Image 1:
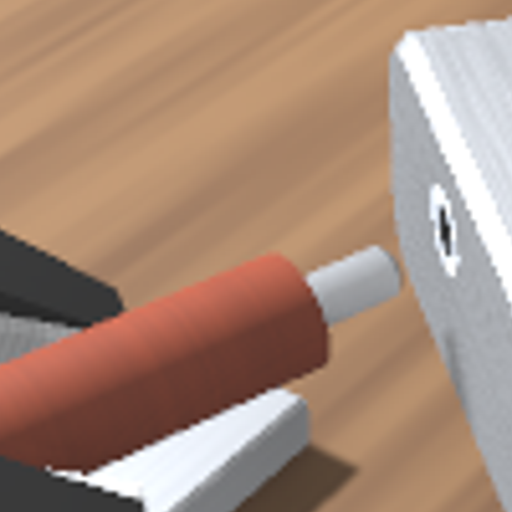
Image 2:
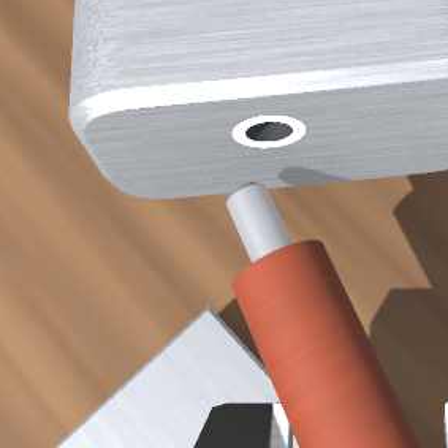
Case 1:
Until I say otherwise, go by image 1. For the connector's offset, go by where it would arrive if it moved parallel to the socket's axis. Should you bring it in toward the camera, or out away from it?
In toward the camera

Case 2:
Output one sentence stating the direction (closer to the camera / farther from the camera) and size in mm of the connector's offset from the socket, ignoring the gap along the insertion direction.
The connector is 7.9 mm farther from the camera.

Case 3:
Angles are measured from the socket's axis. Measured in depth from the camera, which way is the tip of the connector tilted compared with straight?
Away from the camera

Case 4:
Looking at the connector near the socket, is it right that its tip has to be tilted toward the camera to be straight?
Yes

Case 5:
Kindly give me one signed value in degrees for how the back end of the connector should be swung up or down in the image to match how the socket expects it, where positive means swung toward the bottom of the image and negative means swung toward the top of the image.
-13°

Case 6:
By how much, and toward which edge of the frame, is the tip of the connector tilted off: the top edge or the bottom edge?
13° toward the top edge

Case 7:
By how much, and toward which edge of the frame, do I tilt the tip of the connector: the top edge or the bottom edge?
13° toward the bottom edge

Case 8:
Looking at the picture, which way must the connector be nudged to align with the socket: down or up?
Up
